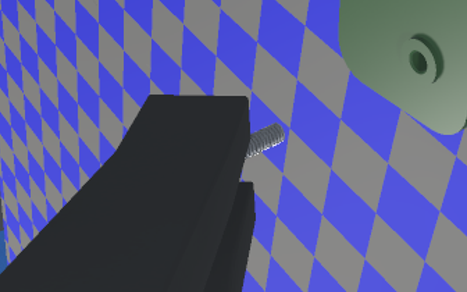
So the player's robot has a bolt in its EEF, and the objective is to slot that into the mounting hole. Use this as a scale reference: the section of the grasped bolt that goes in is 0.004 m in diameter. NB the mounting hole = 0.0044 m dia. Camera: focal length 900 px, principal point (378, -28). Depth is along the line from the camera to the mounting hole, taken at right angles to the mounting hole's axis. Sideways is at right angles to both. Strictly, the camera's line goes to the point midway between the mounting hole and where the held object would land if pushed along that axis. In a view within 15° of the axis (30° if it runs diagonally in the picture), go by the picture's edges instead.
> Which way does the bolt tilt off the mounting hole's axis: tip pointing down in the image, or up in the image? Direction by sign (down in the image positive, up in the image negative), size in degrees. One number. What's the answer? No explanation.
0
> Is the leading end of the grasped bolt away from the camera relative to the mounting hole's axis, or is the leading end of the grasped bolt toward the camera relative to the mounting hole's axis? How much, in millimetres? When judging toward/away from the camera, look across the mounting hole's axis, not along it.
Away, 8 mm
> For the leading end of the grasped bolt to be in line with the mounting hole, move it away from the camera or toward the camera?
Toward
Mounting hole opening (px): (418, 62)
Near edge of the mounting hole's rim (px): (424, 59)
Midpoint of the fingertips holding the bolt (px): (203, 160)
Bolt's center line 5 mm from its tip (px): (258, 141)
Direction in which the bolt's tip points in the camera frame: [0.73, -0.27, 0.63]
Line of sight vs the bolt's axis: 60°
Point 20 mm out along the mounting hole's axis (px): (345, 97)
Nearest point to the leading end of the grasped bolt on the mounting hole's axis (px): (296, 120)
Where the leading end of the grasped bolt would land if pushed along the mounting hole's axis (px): (399, 74)
